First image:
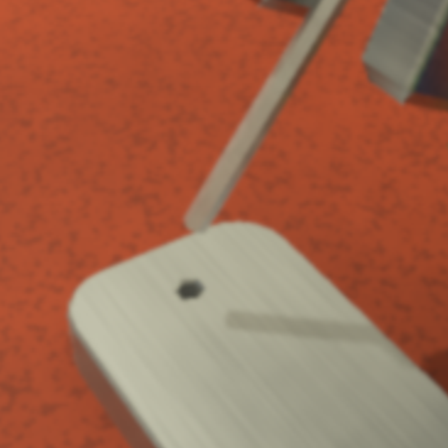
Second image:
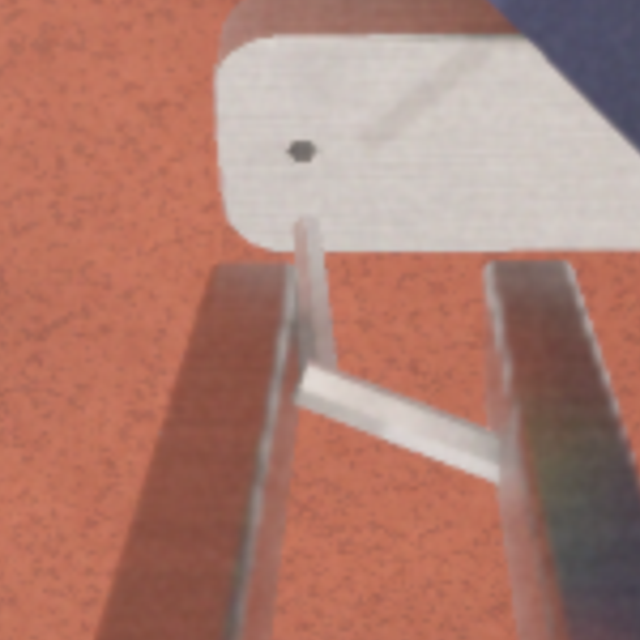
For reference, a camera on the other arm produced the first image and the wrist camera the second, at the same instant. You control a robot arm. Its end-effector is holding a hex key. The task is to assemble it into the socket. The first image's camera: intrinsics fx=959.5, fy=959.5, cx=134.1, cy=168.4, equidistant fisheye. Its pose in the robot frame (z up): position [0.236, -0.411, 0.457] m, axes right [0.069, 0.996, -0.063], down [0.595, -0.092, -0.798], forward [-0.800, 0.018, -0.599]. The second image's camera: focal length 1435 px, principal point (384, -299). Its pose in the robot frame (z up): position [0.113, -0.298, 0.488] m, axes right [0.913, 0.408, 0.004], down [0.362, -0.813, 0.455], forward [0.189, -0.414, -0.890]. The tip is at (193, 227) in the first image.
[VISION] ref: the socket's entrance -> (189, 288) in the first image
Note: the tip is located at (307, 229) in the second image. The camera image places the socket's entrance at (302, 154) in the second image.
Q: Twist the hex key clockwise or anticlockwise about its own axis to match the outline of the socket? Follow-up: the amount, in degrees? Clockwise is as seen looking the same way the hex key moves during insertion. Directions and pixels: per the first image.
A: Unclear from this view: somewhere between 5 deg clockwise and 28 deg anticlockwise. I'd look again from closer, or from another side.

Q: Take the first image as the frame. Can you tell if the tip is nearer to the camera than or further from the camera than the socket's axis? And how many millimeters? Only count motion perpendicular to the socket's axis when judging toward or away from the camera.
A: nearer, 0.6 mm

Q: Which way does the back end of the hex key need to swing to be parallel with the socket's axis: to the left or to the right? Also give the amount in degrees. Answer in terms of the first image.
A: left, 31 deg

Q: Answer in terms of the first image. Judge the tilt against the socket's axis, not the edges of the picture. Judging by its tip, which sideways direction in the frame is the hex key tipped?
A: Left

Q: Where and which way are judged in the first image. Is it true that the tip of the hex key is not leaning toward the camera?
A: No

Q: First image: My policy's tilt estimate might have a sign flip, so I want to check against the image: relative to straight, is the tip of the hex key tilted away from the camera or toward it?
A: The tip is tilted toward the camera.
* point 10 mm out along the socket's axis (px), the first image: (186, 227)
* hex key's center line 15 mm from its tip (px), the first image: (259, 119)
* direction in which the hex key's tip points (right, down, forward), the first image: [-0.46, 0.81, 0.36]
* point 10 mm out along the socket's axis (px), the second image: (298, 227)
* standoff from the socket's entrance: 10.5 mm
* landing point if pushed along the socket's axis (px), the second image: (311, 151)
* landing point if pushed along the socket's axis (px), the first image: (195, 292)
